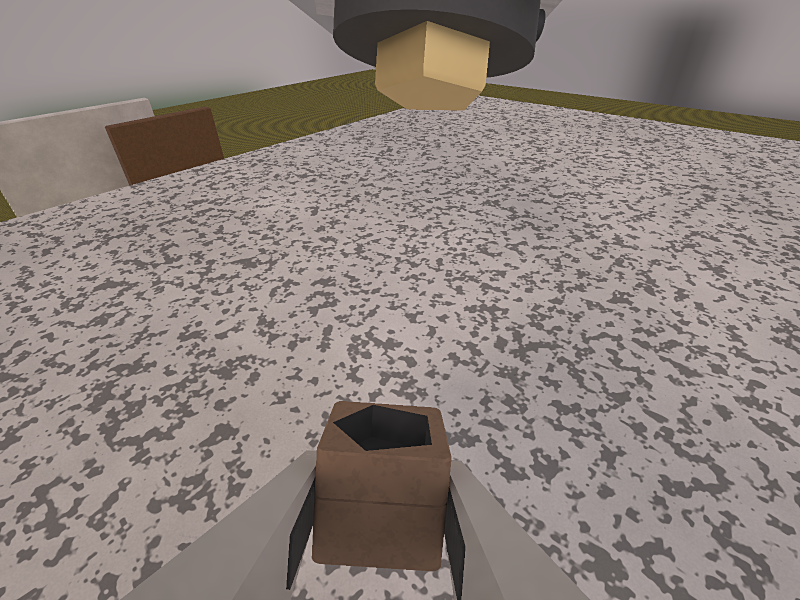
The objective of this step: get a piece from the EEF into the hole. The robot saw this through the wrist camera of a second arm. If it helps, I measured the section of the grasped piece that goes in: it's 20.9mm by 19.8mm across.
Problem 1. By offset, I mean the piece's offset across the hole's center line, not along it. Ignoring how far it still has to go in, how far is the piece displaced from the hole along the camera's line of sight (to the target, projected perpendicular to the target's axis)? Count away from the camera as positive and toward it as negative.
+1.4 mm

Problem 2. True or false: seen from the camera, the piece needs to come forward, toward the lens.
True

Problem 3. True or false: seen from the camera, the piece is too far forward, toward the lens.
False

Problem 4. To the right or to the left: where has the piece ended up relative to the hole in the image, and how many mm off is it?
To the right, 3.9 mm

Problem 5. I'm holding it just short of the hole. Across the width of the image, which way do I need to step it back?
To the left.
